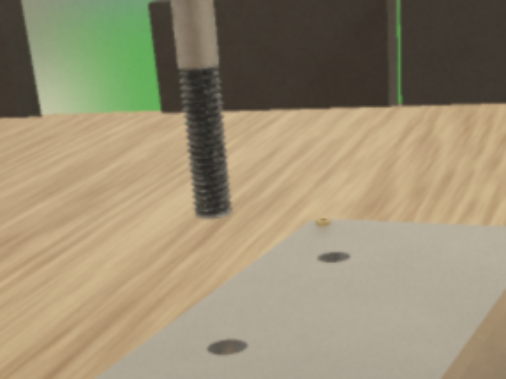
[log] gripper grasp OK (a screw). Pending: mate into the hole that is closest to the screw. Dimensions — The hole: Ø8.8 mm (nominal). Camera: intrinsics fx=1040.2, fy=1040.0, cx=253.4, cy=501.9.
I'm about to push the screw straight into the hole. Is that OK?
Yes. It's lined up and straight, so push it straight in.
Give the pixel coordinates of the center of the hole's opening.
[227, 347]
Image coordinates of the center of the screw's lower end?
[213, 214]
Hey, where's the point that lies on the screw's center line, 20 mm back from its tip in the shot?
[203, 111]
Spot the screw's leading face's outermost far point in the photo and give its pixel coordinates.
[213, 209]
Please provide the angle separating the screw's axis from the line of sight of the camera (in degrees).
75
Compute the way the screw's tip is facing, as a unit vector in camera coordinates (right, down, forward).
[0.08, 0.86, 0.50]
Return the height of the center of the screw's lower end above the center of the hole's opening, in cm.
2.9
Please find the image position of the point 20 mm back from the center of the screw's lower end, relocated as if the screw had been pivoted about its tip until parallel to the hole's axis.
[202, 111]
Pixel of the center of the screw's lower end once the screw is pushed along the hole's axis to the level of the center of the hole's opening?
[227, 347]
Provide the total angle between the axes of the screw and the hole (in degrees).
0
